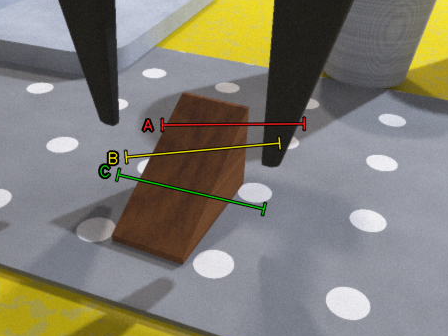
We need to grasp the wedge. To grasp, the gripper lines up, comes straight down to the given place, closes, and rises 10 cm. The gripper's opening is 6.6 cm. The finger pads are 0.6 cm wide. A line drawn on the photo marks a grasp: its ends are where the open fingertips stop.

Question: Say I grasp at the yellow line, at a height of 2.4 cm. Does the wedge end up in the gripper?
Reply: No.
